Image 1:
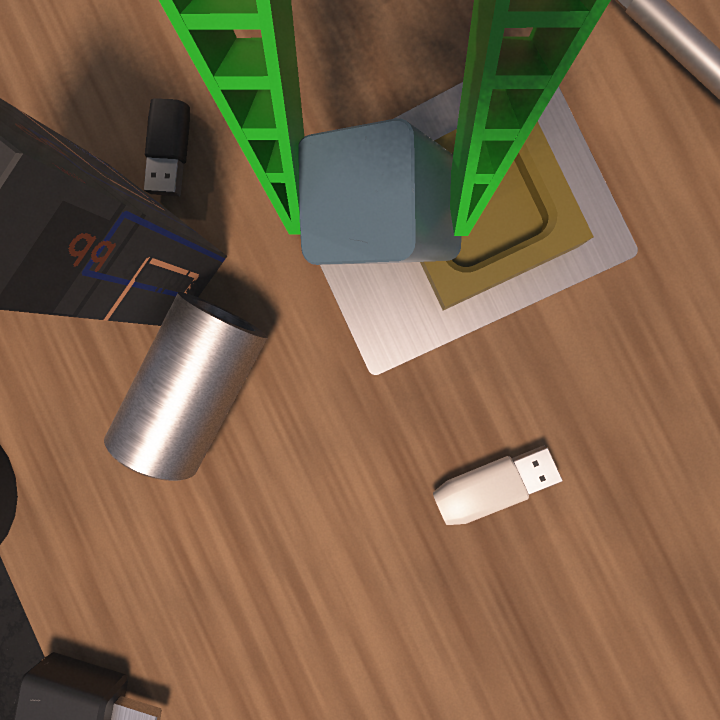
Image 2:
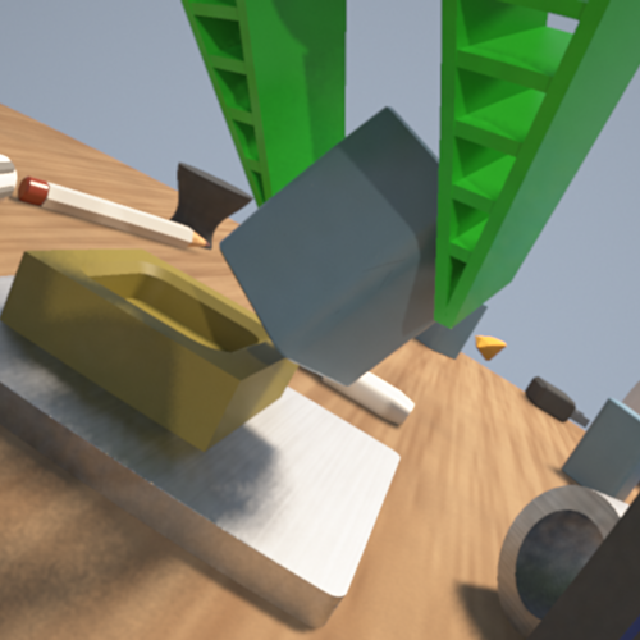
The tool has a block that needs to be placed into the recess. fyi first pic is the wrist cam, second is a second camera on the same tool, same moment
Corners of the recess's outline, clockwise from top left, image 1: (414, 179), (510, 130), (556, 225), (458, 272)
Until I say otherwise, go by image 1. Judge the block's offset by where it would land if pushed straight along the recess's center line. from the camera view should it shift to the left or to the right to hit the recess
to the right
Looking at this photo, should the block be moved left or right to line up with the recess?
It should be moved right.
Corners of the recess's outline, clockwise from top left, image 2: (79, 267), (153, 264), (270, 331), (217, 350)
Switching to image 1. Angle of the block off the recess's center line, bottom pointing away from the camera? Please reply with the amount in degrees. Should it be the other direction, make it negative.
14
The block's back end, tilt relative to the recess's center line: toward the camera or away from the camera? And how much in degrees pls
14° toward
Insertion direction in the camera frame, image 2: [-0.49, 0.81, 0.32]
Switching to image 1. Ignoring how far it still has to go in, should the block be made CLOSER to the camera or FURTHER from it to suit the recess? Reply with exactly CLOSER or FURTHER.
FURTHER
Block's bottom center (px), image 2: (284, 317)
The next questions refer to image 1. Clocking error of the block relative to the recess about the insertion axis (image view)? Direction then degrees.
CW 26 deg
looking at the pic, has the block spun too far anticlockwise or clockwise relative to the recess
clockwise
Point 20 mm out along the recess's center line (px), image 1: (495, 177)
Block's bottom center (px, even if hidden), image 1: (413, 212)
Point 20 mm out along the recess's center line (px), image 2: (226, 211)
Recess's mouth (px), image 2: (181, 301)
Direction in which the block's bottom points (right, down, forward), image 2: [-0.78, 0.56, 0.28]
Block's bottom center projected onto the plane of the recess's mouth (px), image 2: (263, 357)
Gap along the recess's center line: 8.6 mm
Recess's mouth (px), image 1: (484, 201)
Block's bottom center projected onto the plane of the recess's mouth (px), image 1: (413, 220)
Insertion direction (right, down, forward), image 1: [0.12, -0.02, 0.99]
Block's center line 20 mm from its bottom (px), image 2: (370, 248)
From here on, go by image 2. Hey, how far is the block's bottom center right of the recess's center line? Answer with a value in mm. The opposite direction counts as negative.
19.1
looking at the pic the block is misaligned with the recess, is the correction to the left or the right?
to the left
